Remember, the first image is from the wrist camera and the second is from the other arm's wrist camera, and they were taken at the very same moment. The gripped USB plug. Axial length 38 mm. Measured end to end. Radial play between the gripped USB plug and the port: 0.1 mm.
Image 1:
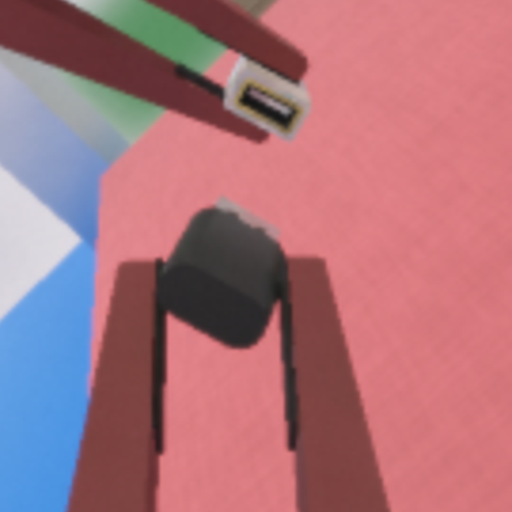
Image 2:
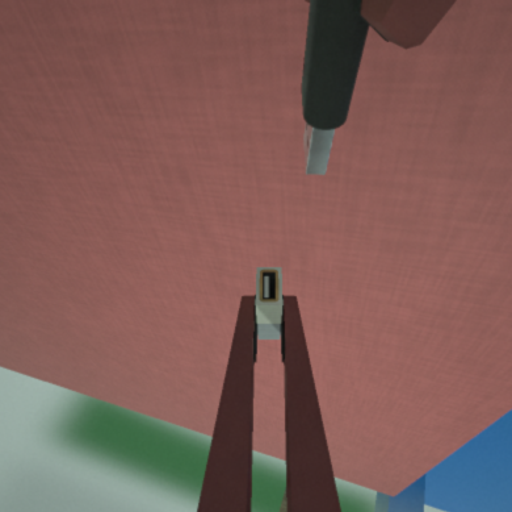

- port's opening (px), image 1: (268, 106)
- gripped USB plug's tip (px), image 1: (244, 222)
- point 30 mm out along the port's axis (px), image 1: (270, 141)
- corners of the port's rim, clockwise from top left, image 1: (248, 82), (298, 110), (287, 129), (237, 102)
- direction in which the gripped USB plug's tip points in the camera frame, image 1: [0.12, -0.36, 0.93]
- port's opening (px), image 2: (269, 285)
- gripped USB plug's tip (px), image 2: (314, 156)
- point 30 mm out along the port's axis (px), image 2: (269, 221)
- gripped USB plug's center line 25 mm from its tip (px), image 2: (336, 22)
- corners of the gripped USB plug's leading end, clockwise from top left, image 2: (303, 138), (322, 138), (325, 175), (305, 175)
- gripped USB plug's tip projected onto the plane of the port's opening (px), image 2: (297, 284)
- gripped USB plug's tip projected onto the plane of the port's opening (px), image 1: (246, 148)

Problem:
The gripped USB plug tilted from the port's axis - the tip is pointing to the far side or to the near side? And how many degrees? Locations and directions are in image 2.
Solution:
far side, 6.3°

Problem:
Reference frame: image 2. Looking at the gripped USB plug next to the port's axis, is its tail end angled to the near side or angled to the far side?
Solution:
near side

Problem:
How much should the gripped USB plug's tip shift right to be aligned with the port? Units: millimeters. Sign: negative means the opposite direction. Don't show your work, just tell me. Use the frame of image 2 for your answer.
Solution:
-10

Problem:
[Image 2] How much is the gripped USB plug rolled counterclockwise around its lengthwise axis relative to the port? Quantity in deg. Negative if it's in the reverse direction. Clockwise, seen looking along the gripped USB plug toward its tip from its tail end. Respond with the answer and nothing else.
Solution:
-0.4

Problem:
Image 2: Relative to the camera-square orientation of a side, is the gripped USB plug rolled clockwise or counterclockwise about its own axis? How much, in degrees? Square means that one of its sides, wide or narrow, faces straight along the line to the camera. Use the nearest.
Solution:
counterclockwise, 9.6°

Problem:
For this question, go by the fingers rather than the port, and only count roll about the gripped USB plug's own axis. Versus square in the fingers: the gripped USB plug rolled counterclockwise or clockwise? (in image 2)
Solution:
clockwise

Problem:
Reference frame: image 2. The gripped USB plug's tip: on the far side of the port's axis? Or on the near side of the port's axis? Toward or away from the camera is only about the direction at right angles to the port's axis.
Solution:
far side
